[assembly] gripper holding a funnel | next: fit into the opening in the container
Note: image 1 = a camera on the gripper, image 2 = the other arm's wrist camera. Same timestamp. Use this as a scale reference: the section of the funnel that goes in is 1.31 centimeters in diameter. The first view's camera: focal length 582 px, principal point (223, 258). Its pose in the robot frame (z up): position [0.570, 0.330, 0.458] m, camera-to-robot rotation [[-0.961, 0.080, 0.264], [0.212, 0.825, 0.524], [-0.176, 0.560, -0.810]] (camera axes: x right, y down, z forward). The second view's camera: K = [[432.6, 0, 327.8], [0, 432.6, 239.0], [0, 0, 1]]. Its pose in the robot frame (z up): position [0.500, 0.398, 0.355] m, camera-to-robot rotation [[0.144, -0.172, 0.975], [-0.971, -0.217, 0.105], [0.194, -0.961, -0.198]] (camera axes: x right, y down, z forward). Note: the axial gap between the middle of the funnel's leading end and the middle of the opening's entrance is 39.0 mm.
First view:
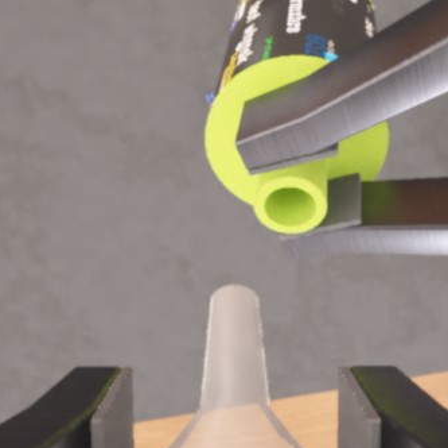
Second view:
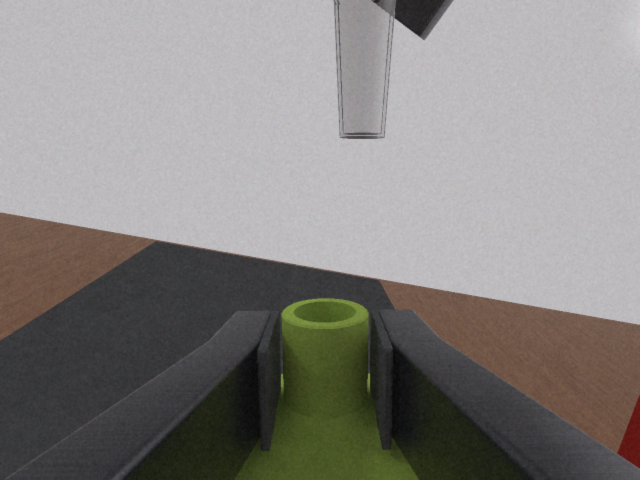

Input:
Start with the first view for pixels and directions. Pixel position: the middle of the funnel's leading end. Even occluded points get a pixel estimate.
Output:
(234, 301)
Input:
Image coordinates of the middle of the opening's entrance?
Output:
(290, 207)
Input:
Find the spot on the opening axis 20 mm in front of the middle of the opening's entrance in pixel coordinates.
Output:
(285, 260)
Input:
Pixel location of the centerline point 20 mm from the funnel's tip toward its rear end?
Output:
(235, 377)
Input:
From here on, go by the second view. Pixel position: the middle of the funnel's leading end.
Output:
(362, 137)
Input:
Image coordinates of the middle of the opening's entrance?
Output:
(325, 311)
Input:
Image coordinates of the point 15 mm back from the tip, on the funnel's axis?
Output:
(363, 67)
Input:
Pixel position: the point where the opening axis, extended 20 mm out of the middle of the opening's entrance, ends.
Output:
(324, 224)
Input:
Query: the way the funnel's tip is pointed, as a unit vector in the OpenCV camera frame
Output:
[0.00, 0.95, 0.30]
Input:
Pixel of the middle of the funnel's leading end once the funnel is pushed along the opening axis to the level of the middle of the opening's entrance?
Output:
(360, 300)
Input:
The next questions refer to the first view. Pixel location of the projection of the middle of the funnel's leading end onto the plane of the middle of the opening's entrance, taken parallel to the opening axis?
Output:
(251, 189)
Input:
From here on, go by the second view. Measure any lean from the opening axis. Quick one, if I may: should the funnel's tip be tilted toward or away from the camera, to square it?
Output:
Toward
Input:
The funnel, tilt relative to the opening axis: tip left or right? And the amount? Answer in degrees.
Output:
0.3° left
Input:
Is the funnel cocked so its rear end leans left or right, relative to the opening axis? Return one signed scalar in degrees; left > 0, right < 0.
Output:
-0.3
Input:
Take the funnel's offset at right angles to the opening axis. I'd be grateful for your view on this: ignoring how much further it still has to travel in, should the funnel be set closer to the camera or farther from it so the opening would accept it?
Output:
closer
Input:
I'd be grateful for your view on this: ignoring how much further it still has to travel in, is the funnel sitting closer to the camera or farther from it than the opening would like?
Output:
farther
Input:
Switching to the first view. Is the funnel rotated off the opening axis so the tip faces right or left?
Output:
Left
